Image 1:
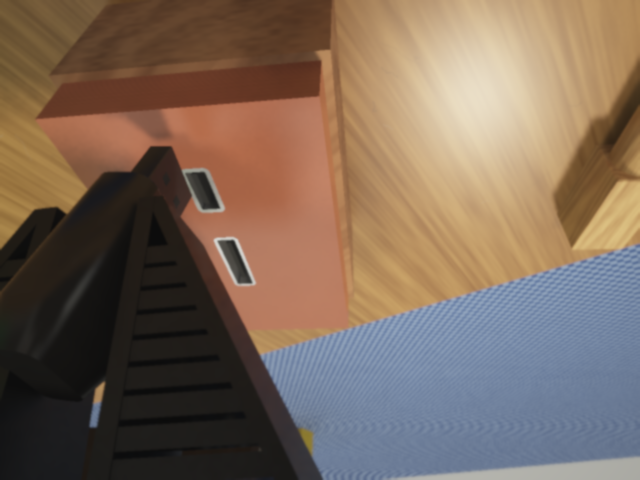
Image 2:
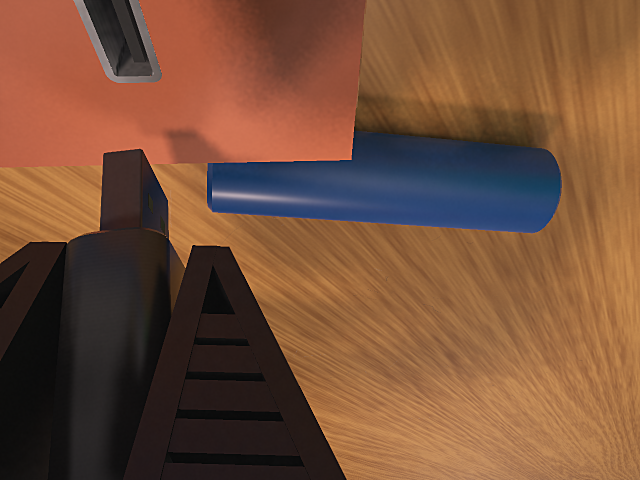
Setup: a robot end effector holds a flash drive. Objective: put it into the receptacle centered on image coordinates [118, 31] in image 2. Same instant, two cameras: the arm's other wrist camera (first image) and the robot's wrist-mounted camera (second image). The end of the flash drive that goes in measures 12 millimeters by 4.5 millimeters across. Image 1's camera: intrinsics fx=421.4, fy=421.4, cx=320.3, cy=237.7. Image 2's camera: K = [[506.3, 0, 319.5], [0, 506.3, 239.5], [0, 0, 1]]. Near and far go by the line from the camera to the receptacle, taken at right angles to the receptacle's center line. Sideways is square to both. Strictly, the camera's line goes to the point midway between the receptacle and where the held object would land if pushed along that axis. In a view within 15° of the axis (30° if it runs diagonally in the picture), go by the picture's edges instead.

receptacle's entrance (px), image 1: (203, 191)
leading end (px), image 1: (172, 171)
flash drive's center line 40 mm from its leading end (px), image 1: (48, 359)
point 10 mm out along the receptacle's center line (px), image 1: (194, 223)
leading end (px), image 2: (138, 178)
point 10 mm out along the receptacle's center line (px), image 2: (100, 93)
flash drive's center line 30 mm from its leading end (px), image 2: (135, 428)
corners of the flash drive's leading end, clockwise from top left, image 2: (102, 151), (142, 146), (168, 200), (135, 204)
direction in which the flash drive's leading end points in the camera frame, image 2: [-0.15, -0.89, 0.44]
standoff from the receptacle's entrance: 9.1 mm
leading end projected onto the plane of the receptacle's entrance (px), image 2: (148, 125)
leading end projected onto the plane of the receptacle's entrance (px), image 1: (183, 141)
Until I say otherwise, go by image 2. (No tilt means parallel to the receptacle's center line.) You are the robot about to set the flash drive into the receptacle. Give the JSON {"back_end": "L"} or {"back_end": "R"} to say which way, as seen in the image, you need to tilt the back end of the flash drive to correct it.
{"back_end": "L"}
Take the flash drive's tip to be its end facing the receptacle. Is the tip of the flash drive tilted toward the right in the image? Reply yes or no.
no
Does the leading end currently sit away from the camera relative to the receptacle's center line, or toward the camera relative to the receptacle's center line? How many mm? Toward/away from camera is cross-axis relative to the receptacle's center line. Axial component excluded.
away, 13.2 mm
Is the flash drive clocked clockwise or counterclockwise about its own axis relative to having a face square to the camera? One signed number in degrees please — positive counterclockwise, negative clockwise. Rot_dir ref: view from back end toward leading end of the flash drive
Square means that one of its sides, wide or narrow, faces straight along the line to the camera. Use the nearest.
17
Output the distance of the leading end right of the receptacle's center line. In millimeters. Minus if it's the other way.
5.8
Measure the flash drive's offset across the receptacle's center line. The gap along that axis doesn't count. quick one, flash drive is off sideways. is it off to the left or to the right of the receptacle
to the right
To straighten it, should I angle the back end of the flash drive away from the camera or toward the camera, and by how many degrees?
Toward the camera, 2 degrees
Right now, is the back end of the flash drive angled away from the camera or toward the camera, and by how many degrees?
Away from the camera, 2 degrees
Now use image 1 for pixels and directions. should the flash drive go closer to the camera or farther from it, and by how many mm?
farther from the camera, 12.5 mm
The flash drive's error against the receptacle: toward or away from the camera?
Toward
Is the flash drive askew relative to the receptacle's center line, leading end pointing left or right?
right
